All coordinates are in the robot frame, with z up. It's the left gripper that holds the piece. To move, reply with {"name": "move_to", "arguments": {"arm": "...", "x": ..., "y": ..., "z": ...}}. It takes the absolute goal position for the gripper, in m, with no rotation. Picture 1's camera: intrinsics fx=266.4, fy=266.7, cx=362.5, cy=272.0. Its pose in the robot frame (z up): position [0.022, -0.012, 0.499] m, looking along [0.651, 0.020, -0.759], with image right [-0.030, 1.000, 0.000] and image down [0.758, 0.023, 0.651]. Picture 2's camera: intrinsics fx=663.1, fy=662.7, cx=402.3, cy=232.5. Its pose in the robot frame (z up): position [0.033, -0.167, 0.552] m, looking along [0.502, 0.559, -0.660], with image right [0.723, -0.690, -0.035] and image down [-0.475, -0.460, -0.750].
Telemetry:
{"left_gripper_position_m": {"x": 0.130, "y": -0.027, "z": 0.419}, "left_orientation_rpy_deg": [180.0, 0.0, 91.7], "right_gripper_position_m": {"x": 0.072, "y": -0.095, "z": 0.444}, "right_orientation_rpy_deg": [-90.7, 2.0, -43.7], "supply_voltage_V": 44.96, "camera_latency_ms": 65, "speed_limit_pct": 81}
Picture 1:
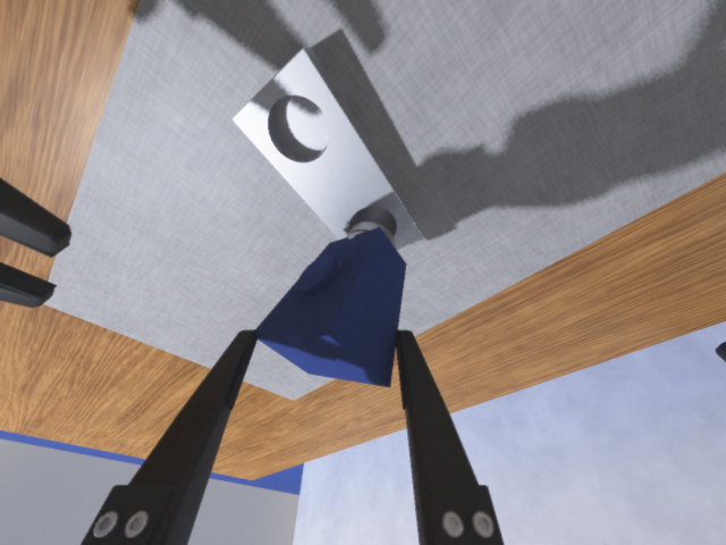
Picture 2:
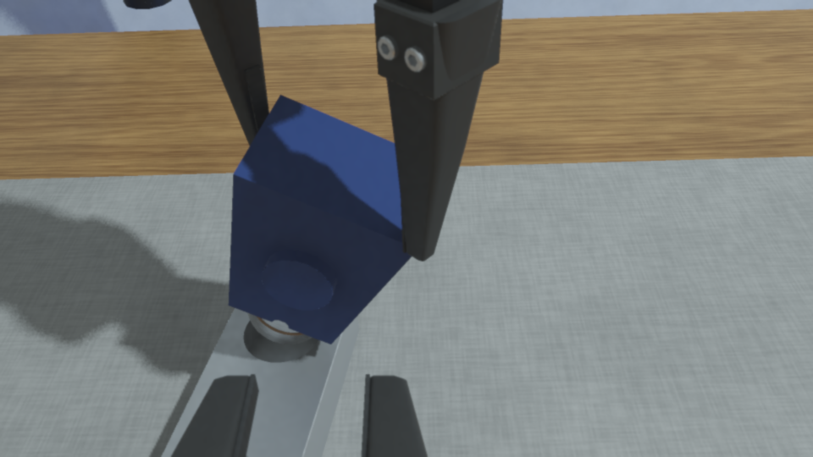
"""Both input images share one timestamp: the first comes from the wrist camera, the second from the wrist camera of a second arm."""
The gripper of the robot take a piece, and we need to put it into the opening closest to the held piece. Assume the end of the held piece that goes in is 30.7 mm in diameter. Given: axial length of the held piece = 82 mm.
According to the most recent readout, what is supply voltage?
44.96 V
